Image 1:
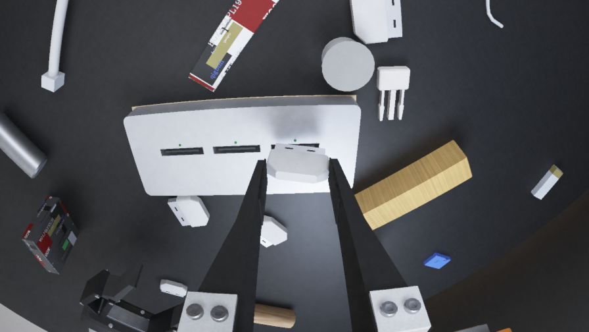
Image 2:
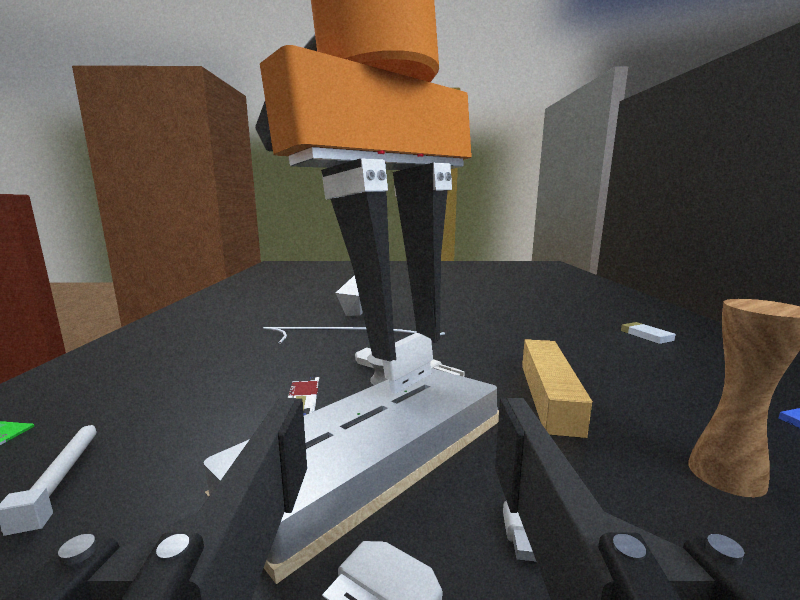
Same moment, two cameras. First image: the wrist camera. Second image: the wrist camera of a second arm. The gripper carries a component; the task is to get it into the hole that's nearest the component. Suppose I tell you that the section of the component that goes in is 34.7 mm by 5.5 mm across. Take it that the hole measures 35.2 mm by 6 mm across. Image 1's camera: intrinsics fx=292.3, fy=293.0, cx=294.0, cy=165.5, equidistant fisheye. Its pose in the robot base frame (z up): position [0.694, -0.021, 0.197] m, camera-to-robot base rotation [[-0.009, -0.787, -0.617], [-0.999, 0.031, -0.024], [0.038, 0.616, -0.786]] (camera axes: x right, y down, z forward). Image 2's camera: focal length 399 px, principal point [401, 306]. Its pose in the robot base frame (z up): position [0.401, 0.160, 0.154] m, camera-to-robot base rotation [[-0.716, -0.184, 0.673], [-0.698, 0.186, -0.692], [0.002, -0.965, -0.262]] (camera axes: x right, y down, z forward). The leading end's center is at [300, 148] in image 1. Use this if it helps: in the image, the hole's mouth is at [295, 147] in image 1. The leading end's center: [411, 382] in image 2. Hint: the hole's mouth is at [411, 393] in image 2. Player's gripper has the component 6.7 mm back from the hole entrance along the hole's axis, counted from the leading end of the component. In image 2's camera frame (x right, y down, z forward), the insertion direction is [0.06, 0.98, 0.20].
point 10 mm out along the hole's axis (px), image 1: [295, 154]
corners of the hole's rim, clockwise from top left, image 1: [270, 144], [319, 143], [319, 150], [271, 151]
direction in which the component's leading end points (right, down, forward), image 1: [0.10, -0.58, 0.81]
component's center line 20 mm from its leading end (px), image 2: [408, 356]
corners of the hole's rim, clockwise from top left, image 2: [390, 401], [424, 384], [431, 386], [396, 403]
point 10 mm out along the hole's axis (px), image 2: [410, 380]
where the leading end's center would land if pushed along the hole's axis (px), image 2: [412, 391]
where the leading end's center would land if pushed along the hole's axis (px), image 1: [299, 144]
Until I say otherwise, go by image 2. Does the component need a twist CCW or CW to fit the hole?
It needs a 5° twist CCW.
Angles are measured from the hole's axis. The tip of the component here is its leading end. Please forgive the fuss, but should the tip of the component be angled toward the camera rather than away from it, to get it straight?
Yes
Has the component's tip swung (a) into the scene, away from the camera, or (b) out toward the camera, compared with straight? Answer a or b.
a
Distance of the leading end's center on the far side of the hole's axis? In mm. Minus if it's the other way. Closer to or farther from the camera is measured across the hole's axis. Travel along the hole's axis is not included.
4.2
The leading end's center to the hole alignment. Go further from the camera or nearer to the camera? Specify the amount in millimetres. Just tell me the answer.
4.2 mm nearer
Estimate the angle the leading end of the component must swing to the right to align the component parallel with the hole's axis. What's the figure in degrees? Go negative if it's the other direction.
-4
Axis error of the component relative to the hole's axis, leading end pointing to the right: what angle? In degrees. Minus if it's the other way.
4
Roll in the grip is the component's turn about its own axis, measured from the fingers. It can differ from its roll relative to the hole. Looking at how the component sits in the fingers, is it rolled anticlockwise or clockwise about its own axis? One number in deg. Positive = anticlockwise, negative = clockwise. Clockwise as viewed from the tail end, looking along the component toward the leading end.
-5
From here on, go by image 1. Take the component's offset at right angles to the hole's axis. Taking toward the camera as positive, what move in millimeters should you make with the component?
-2.3 mm
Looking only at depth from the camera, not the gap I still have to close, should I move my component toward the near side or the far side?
Toward the far side.
